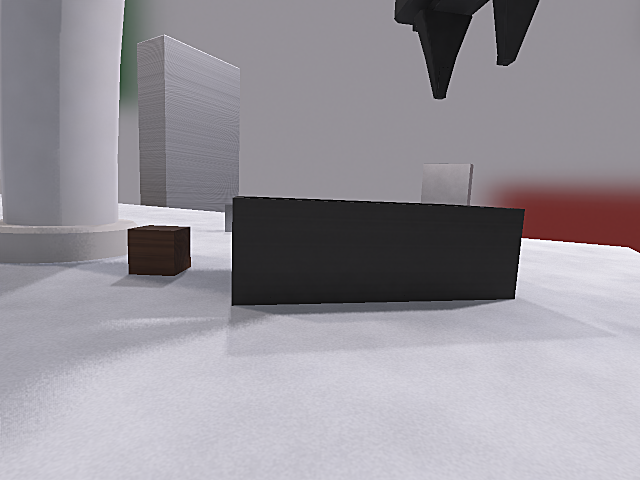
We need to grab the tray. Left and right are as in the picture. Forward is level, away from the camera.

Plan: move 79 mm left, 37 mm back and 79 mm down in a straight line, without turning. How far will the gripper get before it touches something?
About 104 mm
